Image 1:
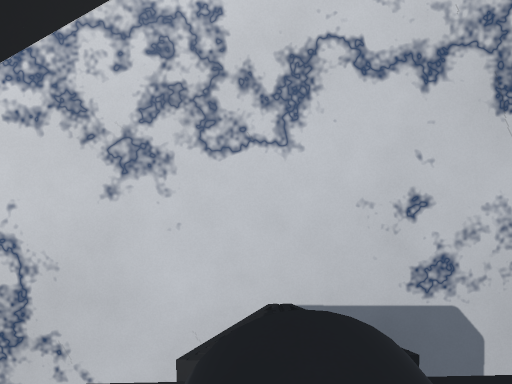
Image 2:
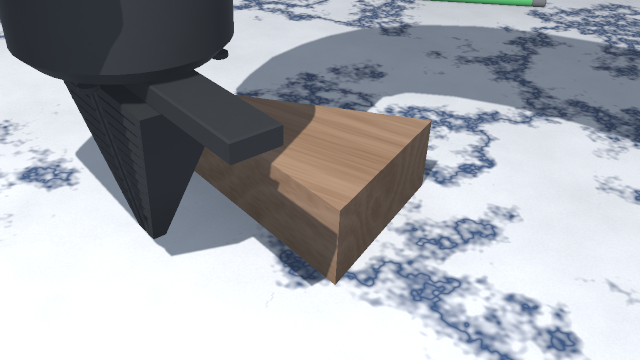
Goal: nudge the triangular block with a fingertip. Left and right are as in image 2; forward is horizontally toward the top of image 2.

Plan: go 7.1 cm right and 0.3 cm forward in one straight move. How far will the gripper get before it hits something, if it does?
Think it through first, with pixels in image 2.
Path of the gripper's tip: (152, 229) to (370, 229)
Height above the table: 1.3 cm to 1.3 cm
After 4.3 cm, a finger hits the triangular block at (277, 167).
Answer: About 4.3 cm
